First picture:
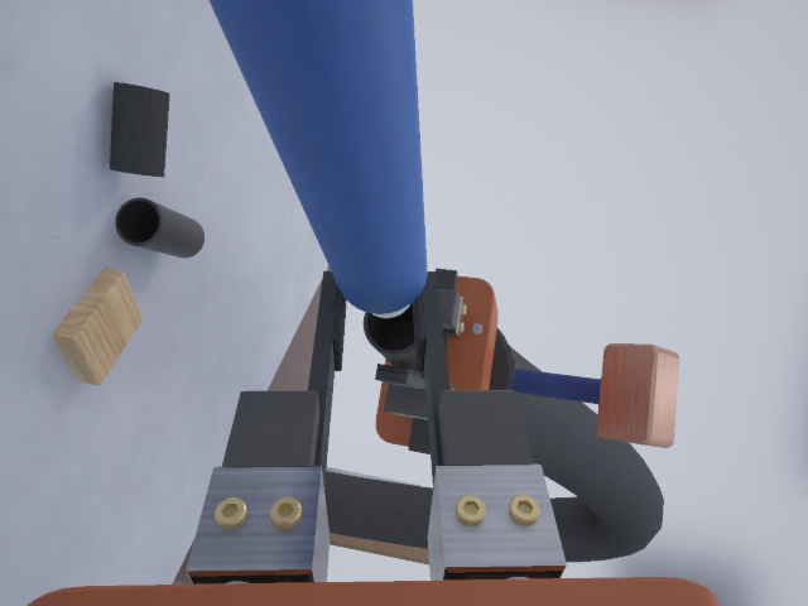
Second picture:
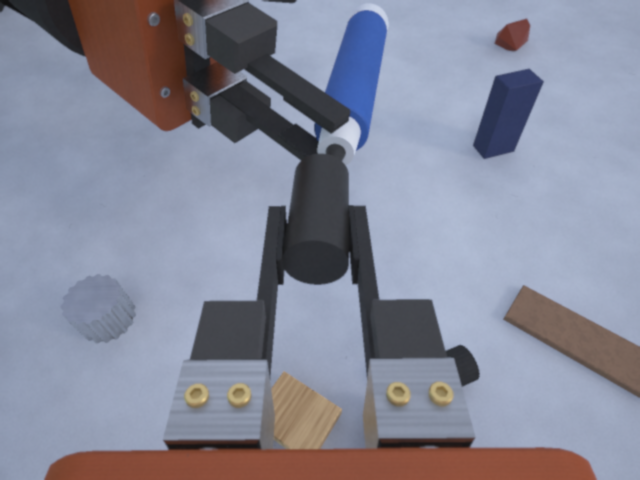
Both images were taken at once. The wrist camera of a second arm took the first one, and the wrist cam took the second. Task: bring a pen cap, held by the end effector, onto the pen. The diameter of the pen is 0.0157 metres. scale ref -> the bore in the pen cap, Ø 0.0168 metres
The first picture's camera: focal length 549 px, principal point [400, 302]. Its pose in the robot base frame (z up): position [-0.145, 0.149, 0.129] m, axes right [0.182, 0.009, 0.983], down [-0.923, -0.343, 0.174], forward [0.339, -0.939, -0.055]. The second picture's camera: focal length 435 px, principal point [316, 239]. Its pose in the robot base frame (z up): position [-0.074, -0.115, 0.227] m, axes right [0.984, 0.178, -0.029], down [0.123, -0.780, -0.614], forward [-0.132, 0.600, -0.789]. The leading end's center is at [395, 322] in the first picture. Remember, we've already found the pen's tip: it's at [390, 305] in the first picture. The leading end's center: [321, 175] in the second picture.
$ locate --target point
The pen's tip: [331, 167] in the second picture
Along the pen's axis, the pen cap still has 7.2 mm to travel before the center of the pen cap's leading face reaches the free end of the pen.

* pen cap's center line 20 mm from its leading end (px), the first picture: [403, 334]
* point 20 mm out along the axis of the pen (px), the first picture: [395, 327]
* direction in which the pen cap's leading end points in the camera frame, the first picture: [-0.12, -0.24, -0.96]
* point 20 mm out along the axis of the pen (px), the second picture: [322, 204]
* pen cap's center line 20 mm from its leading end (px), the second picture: [319, 214]
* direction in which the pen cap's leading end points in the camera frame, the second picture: [0.05, -0.72, 0.70]
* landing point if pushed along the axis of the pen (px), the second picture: [325, 163]
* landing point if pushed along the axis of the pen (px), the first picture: [393, 314]
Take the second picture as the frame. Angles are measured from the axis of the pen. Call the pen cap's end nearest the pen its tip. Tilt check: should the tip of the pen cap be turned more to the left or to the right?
right
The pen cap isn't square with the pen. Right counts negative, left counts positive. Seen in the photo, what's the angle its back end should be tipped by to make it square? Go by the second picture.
6.8°
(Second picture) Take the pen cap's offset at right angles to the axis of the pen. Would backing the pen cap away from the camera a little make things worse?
No
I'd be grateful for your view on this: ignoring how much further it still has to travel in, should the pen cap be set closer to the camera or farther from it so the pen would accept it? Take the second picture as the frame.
farther
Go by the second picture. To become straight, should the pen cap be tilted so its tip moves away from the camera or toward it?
It should be tilted so its tip moves toward the camera.
